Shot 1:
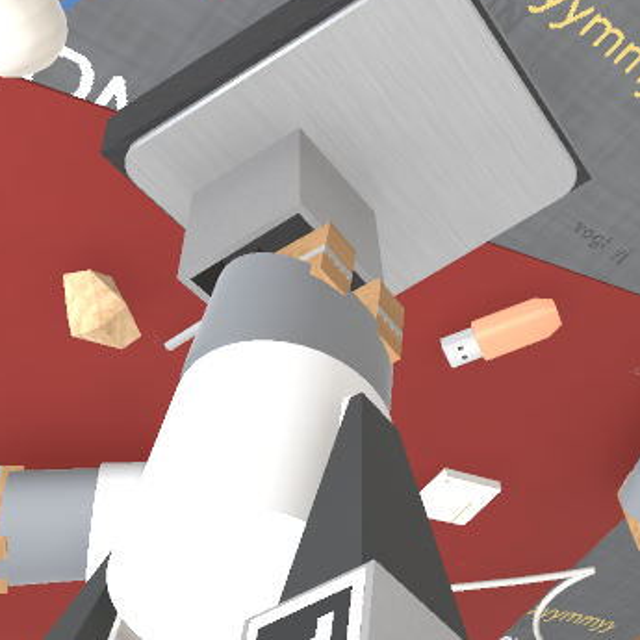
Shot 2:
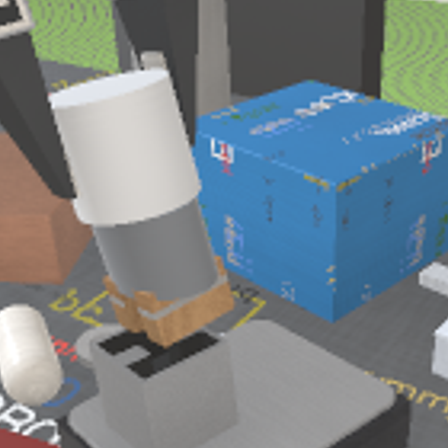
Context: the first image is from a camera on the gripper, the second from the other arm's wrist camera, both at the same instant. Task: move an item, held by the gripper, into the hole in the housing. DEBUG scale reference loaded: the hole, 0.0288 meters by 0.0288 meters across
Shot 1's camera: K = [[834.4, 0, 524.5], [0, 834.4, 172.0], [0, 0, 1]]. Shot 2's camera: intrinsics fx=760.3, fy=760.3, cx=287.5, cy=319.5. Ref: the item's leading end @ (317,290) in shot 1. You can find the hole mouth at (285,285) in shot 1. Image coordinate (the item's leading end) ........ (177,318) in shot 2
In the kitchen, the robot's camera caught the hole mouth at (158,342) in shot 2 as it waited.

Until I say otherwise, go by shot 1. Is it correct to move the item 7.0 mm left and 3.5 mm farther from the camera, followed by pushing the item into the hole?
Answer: Not yet. Swing the item's back end 9° right and 3° farther from the camera, pivoting on its leading end. Then make that move, and guide it straight in.
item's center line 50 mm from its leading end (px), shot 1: (278,469)
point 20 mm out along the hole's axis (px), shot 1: (284,347)
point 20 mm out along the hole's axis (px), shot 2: (148,288)
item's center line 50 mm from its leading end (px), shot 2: (128,169)
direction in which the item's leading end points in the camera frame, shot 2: [0.22, 0.86, 0.46]
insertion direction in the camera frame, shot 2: [0.06, 0.86, 0.51]
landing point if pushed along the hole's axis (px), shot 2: (180,335)
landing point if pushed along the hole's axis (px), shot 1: (317,272)
